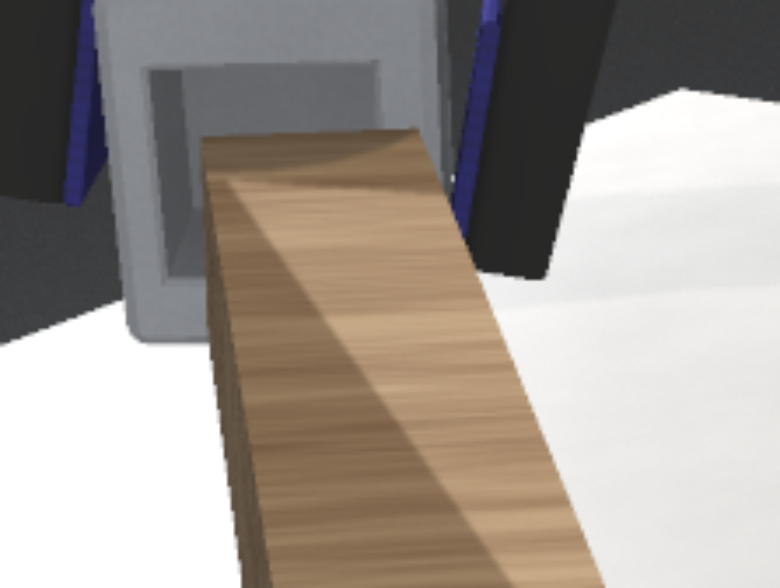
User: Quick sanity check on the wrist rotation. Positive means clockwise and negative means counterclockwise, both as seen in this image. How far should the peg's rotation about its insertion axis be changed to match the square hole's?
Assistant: -3°
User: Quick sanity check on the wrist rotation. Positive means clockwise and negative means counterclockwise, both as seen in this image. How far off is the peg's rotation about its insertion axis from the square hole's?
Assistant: 3°
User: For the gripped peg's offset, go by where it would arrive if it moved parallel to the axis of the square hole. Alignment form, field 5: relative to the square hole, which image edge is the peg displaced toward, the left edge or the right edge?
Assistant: Right edge
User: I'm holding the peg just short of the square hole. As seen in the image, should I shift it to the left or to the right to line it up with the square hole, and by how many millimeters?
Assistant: To the left, 5 mm
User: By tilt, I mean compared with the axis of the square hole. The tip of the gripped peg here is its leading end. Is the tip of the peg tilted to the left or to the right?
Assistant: The tip is tilted to the left.
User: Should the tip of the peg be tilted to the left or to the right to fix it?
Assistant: The tip should be tilted to the right.
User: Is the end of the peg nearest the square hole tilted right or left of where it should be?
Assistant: left
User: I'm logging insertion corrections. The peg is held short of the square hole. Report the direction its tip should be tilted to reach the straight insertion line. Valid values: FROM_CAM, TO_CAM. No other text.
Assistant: TO_CAM
